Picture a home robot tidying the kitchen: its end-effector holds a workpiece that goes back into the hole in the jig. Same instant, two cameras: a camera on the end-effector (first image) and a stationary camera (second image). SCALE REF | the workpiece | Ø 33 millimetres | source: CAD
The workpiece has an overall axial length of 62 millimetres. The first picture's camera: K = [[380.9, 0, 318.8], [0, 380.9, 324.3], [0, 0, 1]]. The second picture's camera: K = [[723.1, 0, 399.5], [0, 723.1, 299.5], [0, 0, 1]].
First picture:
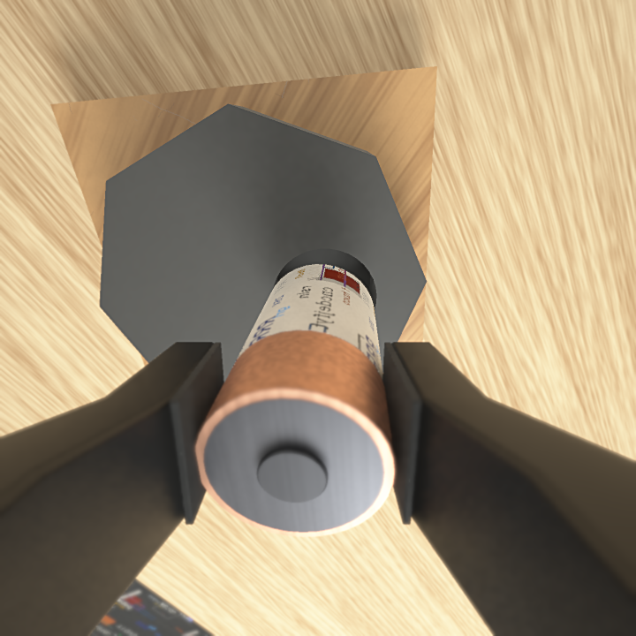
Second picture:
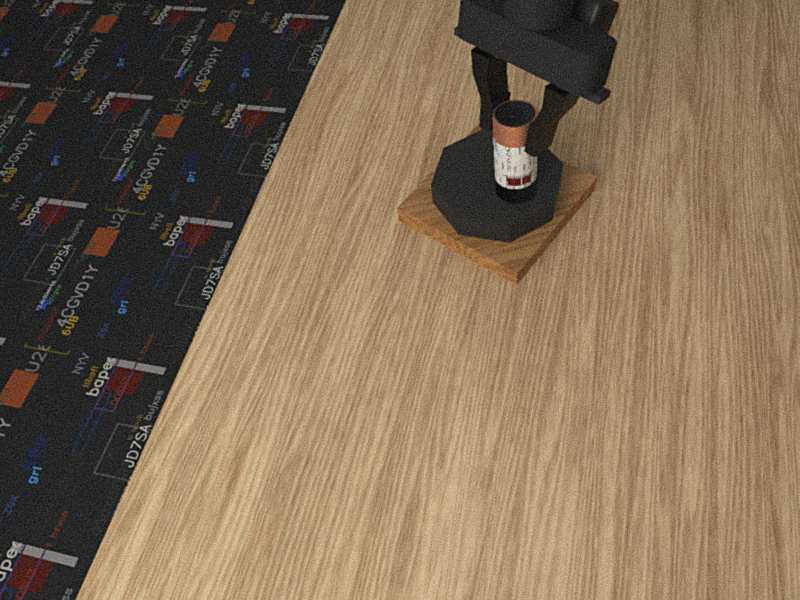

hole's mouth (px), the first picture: (324, 299)
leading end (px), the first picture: (320, 315)
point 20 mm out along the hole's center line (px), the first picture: (325, 327)
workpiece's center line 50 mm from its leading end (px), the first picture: (300, 426)
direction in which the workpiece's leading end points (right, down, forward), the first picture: [0.08, -0.44, 0.89]
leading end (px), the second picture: (515, 174)
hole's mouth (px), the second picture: (516, 187)
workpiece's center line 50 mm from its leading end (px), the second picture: (515, 125)
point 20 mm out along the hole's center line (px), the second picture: (517, 170)
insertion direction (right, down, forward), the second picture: [0.10, 0.55, 0.83]
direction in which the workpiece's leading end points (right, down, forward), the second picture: [0.13, 0.61, 0.78]
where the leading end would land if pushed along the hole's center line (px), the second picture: (515, 186)
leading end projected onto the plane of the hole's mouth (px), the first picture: (320, 298)

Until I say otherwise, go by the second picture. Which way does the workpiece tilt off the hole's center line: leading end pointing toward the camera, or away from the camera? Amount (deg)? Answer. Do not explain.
toward, 4 deg

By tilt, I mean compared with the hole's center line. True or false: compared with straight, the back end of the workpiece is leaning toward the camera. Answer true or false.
false

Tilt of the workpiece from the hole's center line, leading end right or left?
right

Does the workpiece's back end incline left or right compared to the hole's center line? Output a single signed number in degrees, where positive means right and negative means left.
-2

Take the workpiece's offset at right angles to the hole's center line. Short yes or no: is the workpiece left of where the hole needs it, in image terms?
Yes

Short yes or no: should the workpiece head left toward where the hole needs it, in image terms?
No

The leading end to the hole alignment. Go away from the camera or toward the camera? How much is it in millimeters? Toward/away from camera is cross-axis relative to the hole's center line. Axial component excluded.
toward, 1.2 mm

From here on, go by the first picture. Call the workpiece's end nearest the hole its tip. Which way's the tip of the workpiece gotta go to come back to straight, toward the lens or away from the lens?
Toward

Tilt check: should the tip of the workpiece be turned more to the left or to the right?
left

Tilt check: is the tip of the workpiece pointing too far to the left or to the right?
right
